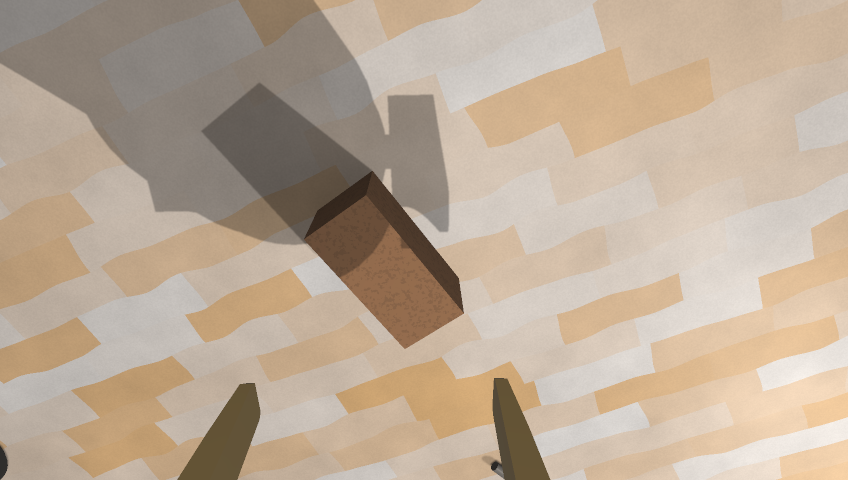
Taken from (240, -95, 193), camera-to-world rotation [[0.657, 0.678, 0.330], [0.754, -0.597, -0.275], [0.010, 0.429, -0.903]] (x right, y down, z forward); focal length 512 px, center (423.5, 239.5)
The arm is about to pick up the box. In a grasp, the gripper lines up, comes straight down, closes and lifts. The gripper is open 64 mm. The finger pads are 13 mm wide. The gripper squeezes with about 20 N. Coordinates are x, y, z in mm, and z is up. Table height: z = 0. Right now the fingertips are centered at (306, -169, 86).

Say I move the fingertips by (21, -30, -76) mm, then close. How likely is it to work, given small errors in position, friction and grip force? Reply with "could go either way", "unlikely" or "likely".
unlikely

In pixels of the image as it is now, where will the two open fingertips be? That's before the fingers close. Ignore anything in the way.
(299, 337) and (446, 334)

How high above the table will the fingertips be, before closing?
9 mm
